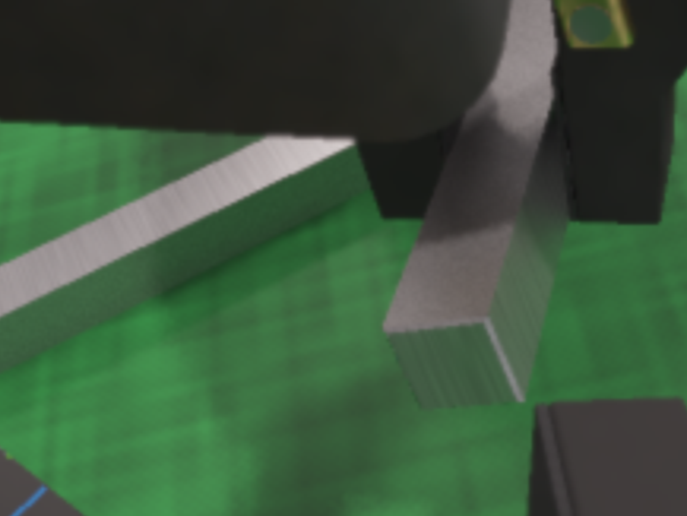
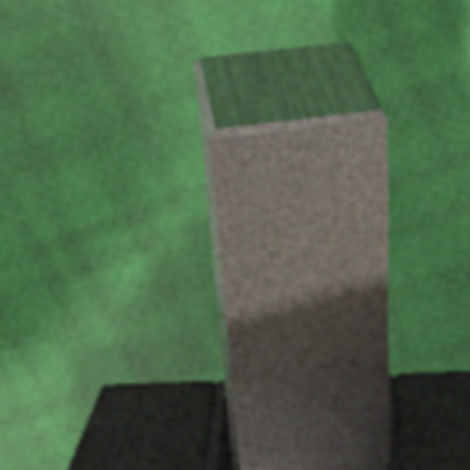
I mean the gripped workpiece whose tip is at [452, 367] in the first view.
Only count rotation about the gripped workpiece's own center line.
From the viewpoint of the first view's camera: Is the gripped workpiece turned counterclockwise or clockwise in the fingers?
counterclockwise

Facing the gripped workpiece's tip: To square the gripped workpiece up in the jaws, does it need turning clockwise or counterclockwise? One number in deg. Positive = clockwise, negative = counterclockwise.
11

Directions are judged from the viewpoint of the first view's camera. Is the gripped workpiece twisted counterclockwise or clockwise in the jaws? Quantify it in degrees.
11° counterclockwise

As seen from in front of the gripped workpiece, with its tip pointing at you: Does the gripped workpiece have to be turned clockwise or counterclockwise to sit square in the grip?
clockwise

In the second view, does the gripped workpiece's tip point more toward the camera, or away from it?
toward
